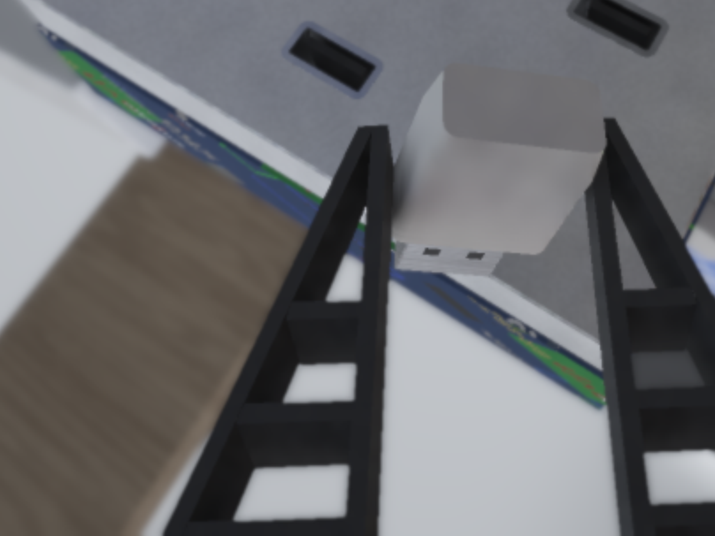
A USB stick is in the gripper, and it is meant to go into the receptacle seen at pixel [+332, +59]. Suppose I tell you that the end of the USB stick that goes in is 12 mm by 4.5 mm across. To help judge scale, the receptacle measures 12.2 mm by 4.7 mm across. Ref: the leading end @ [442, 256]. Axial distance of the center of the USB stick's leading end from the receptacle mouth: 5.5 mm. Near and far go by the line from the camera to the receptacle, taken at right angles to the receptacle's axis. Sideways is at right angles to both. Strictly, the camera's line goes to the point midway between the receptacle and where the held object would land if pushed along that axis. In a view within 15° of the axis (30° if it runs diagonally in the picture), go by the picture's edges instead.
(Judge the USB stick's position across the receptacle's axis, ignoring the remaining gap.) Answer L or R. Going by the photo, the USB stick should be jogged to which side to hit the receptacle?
L
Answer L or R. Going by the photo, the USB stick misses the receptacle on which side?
R
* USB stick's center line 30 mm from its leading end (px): [510, 132]
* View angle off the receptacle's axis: 25°
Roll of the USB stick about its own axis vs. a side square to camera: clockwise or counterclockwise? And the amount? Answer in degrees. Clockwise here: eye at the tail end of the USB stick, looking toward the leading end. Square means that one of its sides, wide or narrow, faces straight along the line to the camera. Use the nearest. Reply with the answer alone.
Counterclockwise, 27°
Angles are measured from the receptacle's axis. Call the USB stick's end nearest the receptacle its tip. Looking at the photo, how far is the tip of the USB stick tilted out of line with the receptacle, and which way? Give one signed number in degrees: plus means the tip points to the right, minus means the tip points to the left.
-19°
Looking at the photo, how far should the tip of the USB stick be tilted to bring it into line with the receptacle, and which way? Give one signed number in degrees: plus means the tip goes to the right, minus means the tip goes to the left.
19°
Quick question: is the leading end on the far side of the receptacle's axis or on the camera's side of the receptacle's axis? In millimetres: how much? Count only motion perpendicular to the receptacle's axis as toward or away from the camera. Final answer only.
Camera's side, 32.7 mm
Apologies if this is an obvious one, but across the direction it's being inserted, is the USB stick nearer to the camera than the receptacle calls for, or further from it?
nearer
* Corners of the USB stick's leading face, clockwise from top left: [395, 234], [488, 243], [489, 277], [394, 269]
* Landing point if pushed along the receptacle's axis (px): [444, 266]
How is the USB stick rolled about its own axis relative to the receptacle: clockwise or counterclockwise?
Counterclockwise
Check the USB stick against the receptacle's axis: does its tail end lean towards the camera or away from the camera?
Away
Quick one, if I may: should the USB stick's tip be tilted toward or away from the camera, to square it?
Away
